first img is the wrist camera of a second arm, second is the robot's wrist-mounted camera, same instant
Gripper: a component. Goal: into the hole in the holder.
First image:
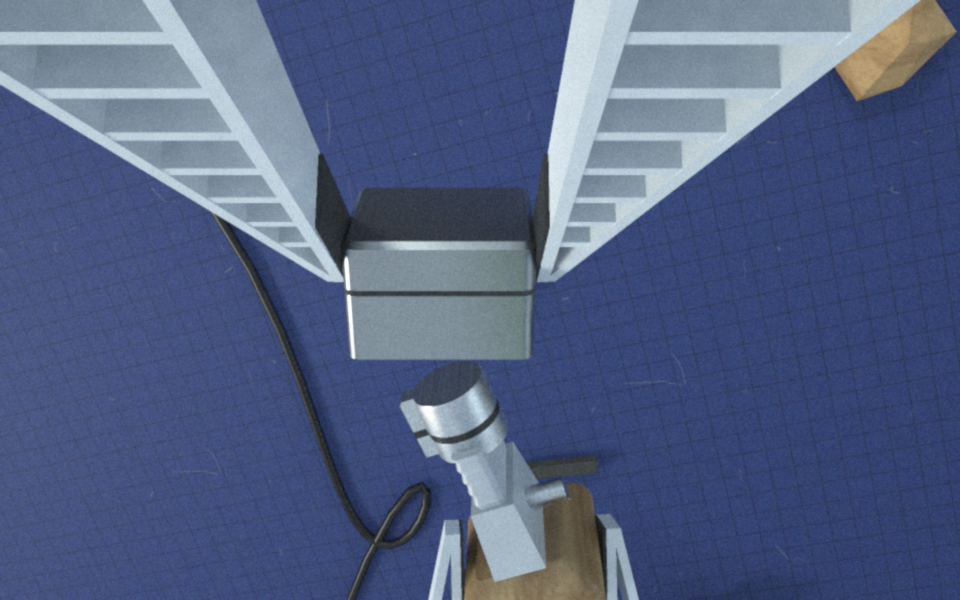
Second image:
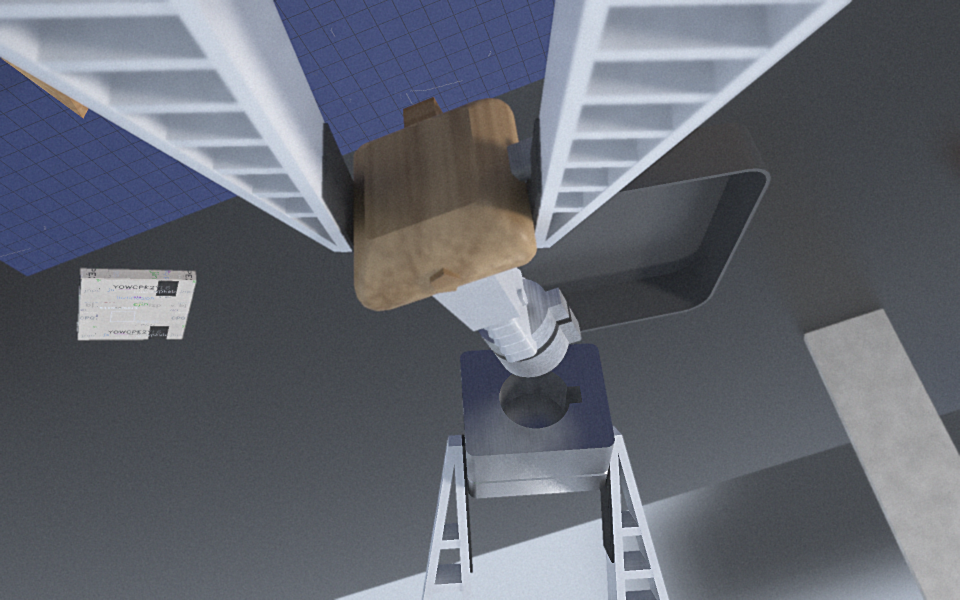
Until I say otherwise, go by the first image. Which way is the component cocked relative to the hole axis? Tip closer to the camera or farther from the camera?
Farther

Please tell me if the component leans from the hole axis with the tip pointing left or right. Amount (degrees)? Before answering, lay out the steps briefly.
Tip at (446, 382)
50 mm back along its center line: (526, 545)
If it were straight, that would be at (450, 555)
The difference has a component of 75.5 px right
At about 4.11 px/mm, that's 75.5 / 4.11 = 18.4 mm
Its back end leans asin(18.4 / 50) = 22° that way, so its tip points left
So: 22° left

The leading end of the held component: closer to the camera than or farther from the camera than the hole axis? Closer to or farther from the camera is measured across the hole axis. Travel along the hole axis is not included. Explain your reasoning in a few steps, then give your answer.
The first image: tip at (446, 382), hole at (443, 321)
The second image: tip at (535, 346), hole at (534, 397)
Let g be the gap along the axis, d the offset away from the first image's camera, and s the offset to the right in the first image
s ≈ 0.4 mm
In the first image it looks 13.4 mm out along the axis: 0.88 g - 0.48 d = 13.4
In the second image it looks 11.7 mm out along the axis: 0.52 g + 0.85 d - 0.1 s = 11.7
Solving: g = 17.1 mm, d = 3.4 mm
So: Farther

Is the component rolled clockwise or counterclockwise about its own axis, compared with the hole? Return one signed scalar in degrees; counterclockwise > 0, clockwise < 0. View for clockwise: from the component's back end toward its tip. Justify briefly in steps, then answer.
Across its tip, its midline runs from (407, 395) to (486, 370)
Matched to the hole, that would run from (407, 396) to (486, 369)
So it's rolled about 1° counterclockwise
So: 1
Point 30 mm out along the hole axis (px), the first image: (446, 440)
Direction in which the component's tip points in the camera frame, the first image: [-0.37, -0.83, -0.42]
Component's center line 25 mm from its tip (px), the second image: (495, 287)
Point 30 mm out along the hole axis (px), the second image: (539, 325)
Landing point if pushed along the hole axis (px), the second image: (532, 385)
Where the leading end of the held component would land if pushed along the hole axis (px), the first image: (445, 313)
